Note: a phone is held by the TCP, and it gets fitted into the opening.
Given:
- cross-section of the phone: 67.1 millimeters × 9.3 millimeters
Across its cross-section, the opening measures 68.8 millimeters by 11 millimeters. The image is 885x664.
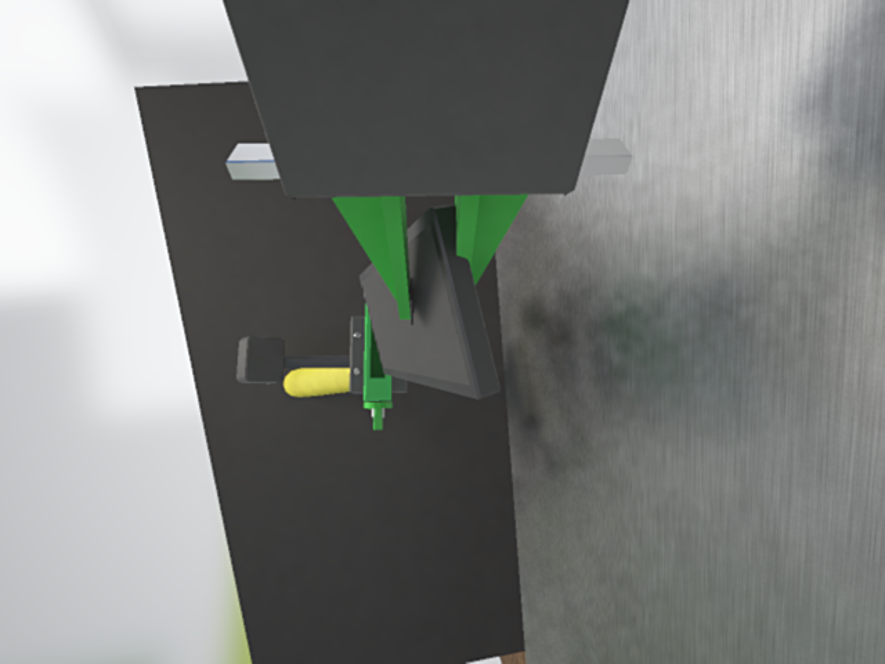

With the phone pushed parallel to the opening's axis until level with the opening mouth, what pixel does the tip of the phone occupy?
(378, 329)
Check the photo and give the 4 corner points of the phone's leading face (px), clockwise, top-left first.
(360, 277), (371, 275), (395, 369), (384, 372)
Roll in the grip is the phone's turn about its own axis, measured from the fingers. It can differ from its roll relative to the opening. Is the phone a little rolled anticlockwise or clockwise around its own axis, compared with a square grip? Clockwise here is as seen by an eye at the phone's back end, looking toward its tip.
Anticlockwise
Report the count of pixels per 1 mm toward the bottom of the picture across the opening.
1.4
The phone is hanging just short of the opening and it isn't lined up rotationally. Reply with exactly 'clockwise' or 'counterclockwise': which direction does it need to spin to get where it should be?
clockwise
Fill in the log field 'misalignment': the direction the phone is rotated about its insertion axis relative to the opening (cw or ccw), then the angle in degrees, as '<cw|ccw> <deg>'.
ccw 16
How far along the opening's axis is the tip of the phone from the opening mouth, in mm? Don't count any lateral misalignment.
Hard to tell when looking along the axis: about 3 to 32 mm. A look from the side would settle it.
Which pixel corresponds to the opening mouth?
(378, 330)
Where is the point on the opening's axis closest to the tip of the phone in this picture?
(378, 324)
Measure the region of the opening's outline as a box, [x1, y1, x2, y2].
[369, 283, 386, 378]
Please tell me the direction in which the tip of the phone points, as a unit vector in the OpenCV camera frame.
[-0.35, 0.05, 0.94]
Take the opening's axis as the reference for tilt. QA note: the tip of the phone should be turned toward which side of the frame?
Right
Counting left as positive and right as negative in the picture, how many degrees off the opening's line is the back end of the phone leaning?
-13°
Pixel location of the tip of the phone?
(378, 323)
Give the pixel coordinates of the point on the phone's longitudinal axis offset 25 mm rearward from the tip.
(387, 321)
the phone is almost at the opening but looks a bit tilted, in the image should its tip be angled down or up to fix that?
its tip should be angled down.
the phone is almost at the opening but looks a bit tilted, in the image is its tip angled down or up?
its tip is angled up.
